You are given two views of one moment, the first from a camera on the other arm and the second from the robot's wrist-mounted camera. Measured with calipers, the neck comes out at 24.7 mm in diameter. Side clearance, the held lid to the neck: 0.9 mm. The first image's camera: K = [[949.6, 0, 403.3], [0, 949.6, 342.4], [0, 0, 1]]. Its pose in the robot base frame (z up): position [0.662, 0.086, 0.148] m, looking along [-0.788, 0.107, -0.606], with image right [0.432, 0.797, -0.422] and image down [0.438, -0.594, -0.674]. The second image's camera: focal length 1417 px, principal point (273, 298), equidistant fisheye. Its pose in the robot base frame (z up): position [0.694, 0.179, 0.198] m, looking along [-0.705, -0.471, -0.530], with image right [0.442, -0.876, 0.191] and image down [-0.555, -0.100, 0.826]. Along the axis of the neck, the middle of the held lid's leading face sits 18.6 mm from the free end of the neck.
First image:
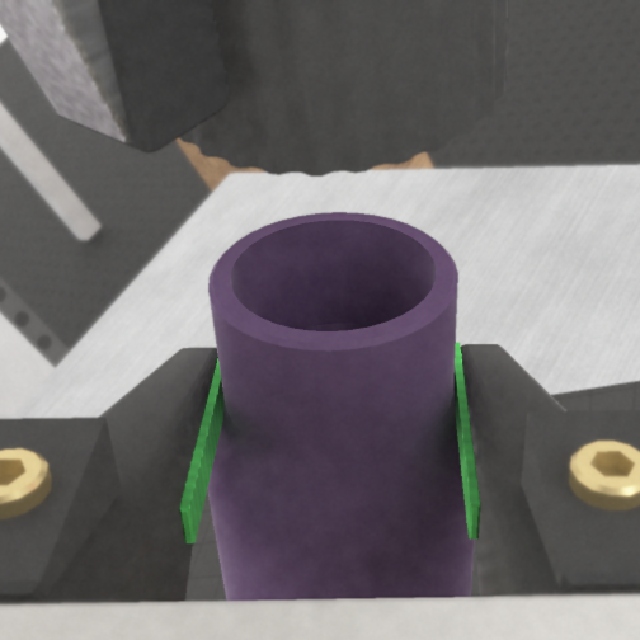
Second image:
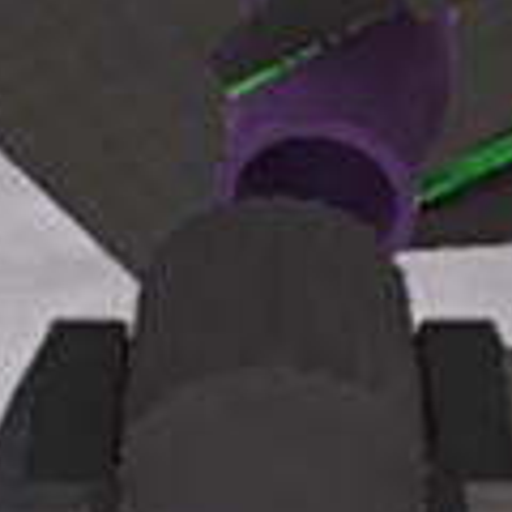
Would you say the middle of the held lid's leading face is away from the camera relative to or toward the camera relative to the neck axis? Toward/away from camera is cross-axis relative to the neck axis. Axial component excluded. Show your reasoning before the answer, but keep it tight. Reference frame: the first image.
The first image: leading end at (335, 78), neck at (333, 271)
The second image: leading end at (273, 308), neck at (315, 205)
Let g be the gap along the axis, d the offset away from the first image's camera, and s the offset to the right in the first image
s ≈ 1.0 mm
In the first image it looks 17.1 mm out along the axis: 0.84 g + 0.54 d = 17.1
In the second image it looks -2.5 mm across the axis (right is positive): -0.66 d - 0.75 s = -2.5
Solving: g = 18.7 mm, d = 2.7 mm
=> away

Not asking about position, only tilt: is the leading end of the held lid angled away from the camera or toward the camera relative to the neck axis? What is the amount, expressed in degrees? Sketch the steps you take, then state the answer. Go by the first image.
If it were straight, the held lid would be seen about 69° from end-on
It's seen about 62° from end-on
Its back end leans 69 - 62 = 7° toward the camera, so its leading end points away from the camera
=> away, 7°

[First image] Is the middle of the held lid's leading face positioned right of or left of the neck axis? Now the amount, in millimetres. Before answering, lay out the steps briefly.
Leading end at (335, 78), neck at (333, 271)
Gap along the axis ≈ 18.6 mm
Pushed straight on, it lands at (342, 256)
Its miss has a component of 9.6 px right
Scale that way ≈ 10.01 px/mm
Offset = 9.6 / 10.01 = 1.0 mm
=> right, 1.0 mm
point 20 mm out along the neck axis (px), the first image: (323, 75)
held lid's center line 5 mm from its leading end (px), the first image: (328, 25)
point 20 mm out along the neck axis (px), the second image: (295, 311)
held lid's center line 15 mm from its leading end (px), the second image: (273, 399)
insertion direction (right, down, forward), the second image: [0.13, -0.64, 0.76]
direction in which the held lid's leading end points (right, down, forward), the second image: [0.00, -0.62, 0.78]
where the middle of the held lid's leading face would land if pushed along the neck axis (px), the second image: (293, 210)
